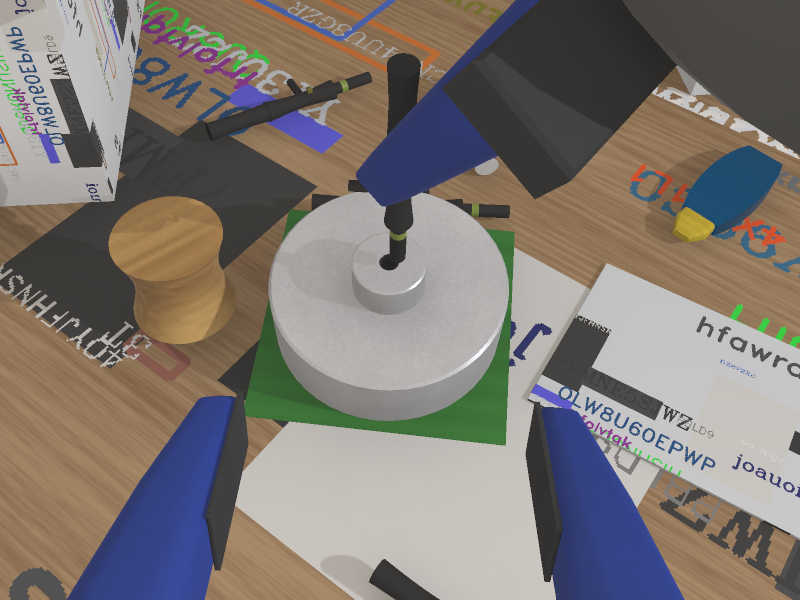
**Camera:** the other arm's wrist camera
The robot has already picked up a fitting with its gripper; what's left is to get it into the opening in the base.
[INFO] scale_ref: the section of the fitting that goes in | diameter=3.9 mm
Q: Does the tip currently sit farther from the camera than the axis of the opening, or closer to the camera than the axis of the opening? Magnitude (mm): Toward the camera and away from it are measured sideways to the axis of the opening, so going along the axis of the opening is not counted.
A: closer, 1.0 mm

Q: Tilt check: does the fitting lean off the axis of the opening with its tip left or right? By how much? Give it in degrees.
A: 0°

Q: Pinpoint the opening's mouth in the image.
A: x=389, y=262

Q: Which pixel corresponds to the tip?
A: x=397, y=256

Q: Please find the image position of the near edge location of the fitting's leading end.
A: x=397, y=263

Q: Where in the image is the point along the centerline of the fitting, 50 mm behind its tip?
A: x=402, y=105

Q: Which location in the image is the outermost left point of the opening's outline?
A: x=379, y=261

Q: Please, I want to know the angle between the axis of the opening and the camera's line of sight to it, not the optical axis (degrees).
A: 34°

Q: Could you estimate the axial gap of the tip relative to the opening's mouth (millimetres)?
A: 3.8 mm

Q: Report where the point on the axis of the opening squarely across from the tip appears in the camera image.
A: x=389, y=253

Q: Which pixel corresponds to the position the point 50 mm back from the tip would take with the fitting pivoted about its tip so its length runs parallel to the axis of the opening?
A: x=403, y=105

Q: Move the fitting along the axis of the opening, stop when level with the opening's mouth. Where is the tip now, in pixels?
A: x=397, y=265
